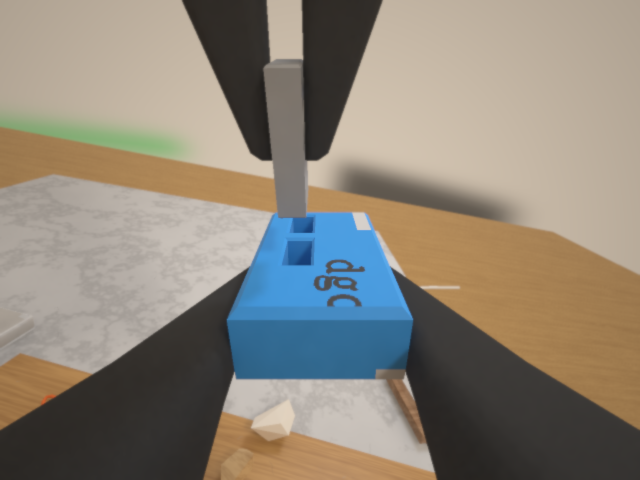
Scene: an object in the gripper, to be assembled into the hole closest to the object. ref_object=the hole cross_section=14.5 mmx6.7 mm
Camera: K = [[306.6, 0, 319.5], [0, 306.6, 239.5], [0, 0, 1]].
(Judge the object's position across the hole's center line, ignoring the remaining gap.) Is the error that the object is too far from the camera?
No
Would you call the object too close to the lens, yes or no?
Yes
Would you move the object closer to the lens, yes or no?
No
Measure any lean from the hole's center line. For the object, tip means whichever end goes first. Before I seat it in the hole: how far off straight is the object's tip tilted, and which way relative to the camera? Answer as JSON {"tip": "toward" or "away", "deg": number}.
{"tip": "away", "deg": 10.0}
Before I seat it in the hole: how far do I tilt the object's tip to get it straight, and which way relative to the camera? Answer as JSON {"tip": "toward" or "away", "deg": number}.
{"tip": "toward", "deg": 10.0}
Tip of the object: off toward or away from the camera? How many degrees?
Away, 10.0°
